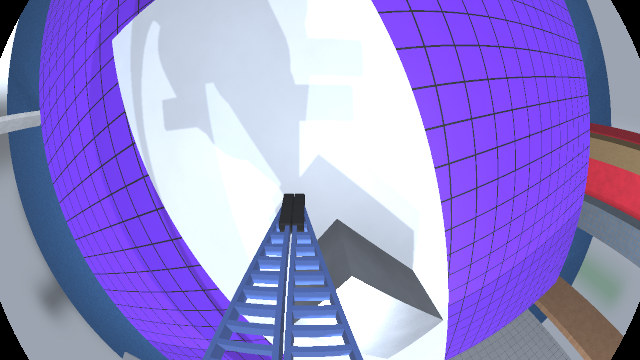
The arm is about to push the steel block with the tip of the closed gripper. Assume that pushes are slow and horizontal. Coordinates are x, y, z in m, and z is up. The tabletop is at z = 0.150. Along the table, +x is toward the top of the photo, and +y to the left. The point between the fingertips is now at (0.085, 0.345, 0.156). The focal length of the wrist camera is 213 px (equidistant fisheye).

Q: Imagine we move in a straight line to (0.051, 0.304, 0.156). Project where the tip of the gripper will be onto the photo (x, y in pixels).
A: (352, 238)

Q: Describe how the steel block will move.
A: It slides, and turns clockwise by about 20° (seen from above).
